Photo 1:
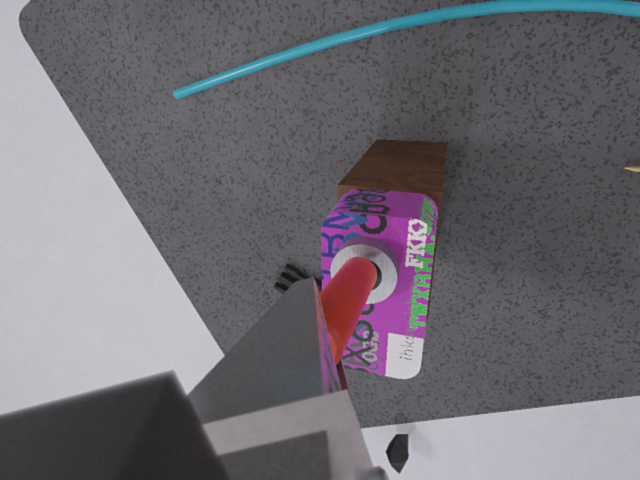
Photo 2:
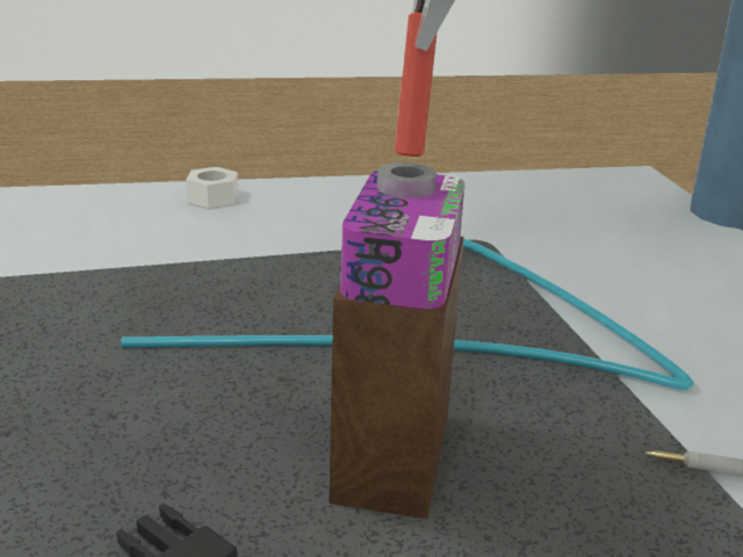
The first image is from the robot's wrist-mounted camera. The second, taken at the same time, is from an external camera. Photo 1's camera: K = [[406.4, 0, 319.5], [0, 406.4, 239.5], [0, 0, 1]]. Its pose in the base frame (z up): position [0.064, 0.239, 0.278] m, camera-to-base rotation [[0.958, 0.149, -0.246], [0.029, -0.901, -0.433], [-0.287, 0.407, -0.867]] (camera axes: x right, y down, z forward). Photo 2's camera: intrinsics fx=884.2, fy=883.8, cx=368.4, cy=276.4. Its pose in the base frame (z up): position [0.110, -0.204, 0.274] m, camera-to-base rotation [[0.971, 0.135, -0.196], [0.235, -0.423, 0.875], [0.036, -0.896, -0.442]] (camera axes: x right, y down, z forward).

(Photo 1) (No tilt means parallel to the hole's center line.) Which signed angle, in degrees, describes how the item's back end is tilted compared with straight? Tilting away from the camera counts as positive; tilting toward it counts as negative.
-12°
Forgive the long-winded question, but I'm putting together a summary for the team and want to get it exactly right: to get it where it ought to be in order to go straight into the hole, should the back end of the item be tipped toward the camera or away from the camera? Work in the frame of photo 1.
Away
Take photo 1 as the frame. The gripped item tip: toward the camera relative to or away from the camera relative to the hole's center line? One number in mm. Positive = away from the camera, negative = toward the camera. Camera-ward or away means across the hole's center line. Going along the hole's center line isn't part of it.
-4.0
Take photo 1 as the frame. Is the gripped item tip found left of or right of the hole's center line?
Left
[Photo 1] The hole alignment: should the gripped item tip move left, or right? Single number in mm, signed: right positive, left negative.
1.5
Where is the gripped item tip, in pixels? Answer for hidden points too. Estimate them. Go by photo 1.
(359, 273)
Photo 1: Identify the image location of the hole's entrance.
(363, 275)
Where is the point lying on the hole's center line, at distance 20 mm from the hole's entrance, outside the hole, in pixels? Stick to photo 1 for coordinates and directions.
(351, 303)
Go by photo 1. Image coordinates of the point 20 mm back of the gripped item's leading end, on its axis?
(348, 290)
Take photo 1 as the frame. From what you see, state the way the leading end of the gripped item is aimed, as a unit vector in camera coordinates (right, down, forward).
[0.27, -0.20, 0.94]
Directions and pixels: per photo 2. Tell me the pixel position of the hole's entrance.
(407, 171)
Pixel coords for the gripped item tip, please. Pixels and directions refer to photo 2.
(408, 154)
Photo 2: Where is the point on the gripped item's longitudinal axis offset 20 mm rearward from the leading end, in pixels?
(413, 109)
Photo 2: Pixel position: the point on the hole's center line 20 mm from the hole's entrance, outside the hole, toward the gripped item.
(409, 127)
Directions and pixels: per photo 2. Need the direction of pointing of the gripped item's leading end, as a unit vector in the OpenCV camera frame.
[-0.09, 0.97, 0.24]
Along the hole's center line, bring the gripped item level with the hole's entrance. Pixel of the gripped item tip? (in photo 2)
(408, 168)
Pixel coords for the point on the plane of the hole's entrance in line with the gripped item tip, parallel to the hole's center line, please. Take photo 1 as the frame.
(362, 265)
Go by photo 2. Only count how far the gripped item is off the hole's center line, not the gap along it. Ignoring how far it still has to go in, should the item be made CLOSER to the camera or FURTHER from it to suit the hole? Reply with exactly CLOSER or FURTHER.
CLOSER
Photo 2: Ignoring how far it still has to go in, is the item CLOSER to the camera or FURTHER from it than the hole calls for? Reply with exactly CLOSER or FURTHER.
FURTHER
